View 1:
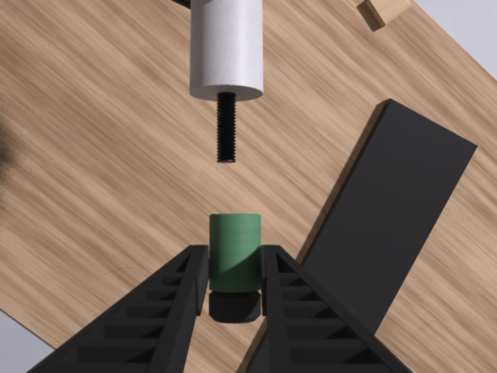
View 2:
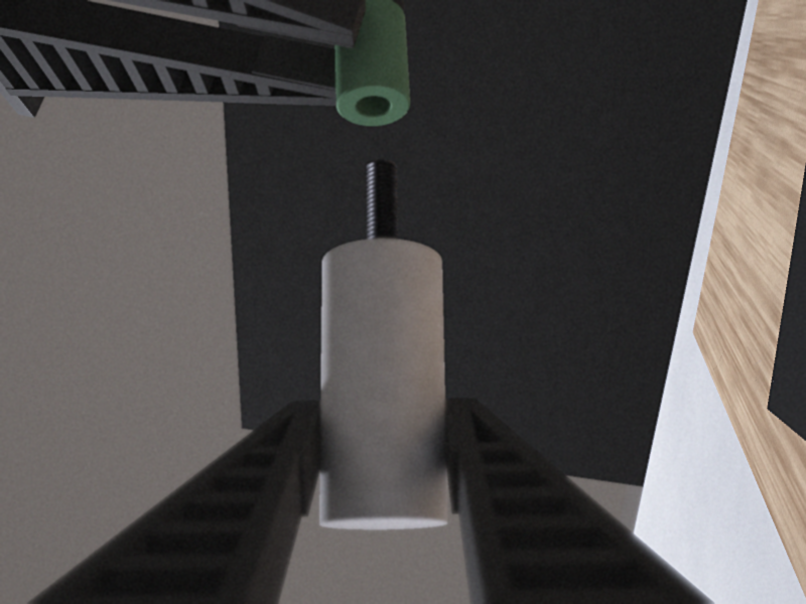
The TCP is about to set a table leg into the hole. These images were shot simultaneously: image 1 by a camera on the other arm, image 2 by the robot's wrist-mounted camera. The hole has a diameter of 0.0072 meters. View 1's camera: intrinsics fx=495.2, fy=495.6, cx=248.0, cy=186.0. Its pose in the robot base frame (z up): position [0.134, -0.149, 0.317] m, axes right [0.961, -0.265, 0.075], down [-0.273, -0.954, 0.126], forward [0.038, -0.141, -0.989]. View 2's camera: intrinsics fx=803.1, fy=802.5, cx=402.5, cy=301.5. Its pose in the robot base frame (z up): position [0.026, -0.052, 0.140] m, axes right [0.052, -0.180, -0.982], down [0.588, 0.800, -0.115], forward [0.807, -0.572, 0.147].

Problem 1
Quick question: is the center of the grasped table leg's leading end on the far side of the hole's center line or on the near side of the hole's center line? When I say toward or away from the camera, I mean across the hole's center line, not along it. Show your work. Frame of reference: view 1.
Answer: View 1: tip at [226, 162], hole at [235, 214]
View 2: tip at [381, 166], hole at [373, 106]
Let g be the gap along the axis, d the offset away from view 1's camera, and s the offset to the right in view 1
s ≈ -2.7 mm
In view 1 it looks 15.4 mm out along the axis: 1.0 g - 0.03 d = 15.4
In view 2 it looks 1.1 mm across the axis (right is positive): 1.0 d + 0.07 s = 1.1
Solving: g = 15.4 mm, d = 1.3 mm
Answer: far side

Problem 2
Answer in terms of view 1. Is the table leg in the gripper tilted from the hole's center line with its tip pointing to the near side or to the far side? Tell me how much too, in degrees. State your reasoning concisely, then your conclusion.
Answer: Tip at [226, 162]
30 mm back along its center line: [226, 62]
If it were straight, that would be at [226, 63]
The difference has a component of 1.1 px to the near side
At about 1.1 px/mm, that's 1.1 / 1.1 = 1.0 mm
Its back end leans asin(1.0 / 30) = 2° that way, so its tip points to the far side
Answer: 2° to the far side

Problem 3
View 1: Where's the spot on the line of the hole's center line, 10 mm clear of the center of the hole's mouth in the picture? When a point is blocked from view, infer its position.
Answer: [235, 180]

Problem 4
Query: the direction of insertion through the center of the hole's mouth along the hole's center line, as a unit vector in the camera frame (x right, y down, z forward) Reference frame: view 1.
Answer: [0.00, 1.00, -0.08]

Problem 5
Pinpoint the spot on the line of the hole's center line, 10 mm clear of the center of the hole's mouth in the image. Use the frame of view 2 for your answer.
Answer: [375, 149]

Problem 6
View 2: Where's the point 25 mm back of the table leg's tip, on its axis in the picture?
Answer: [382, 286]

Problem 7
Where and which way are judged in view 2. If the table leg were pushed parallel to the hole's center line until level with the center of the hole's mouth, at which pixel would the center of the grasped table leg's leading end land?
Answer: [378, 98]

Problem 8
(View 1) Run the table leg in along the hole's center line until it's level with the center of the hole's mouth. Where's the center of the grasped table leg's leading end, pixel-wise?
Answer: [225, 214]
